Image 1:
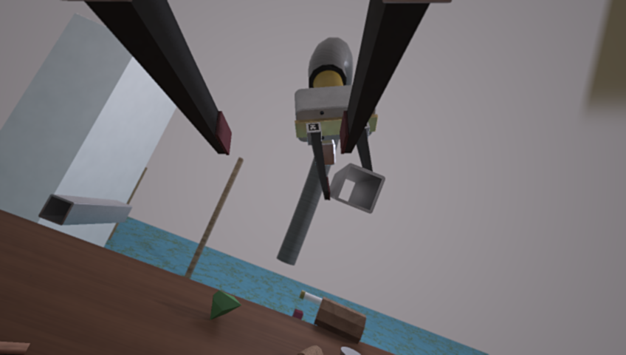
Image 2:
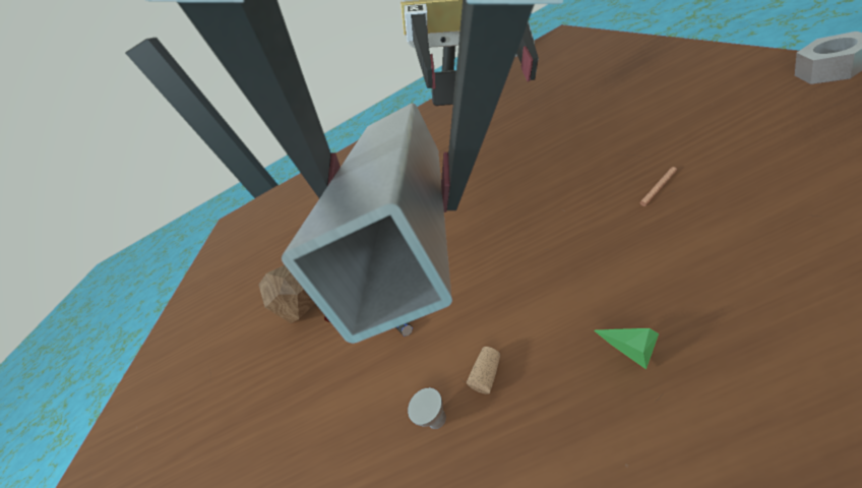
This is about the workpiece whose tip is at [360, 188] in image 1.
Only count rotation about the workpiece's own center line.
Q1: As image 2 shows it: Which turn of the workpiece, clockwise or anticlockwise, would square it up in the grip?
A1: Clockwise
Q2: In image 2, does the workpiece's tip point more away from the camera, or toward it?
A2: Away
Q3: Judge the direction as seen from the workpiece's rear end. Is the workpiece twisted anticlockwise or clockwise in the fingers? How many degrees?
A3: Anticlockwise, 27°
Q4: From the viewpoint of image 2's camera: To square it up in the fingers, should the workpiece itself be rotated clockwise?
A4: Yes
